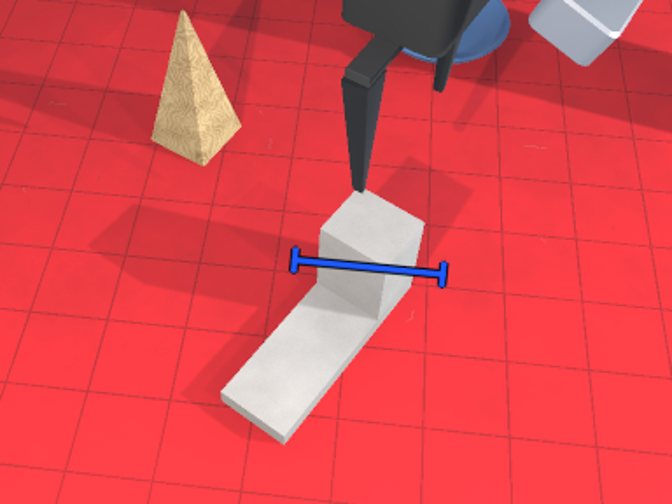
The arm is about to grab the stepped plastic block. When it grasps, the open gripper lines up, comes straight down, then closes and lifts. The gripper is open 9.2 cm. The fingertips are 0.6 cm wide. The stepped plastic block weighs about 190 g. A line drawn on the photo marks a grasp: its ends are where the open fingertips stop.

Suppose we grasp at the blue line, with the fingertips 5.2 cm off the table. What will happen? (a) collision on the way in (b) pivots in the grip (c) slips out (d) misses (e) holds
c
